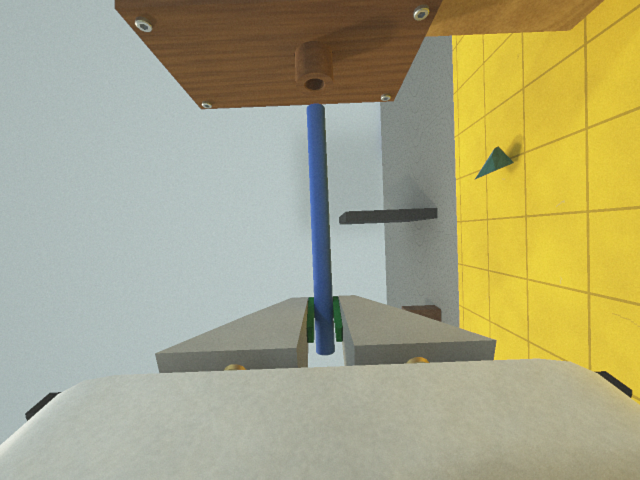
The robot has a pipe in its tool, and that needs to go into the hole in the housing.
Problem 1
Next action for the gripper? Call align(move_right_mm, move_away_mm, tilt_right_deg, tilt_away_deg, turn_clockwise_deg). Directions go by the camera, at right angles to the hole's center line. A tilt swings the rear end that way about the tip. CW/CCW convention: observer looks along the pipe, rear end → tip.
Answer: align(0.0, 0.0, 0, 0, 0)
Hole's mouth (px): (314, 85)
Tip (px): (315, 108)
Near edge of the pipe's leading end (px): (315, 103)
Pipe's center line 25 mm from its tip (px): (318, 171)
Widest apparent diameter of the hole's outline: 19 px
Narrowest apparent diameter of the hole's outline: 12 px
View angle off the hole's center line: 58°
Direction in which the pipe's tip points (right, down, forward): [-0.04, -1.00, 0.04]
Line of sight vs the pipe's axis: 62°
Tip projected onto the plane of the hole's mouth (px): (314, 85)
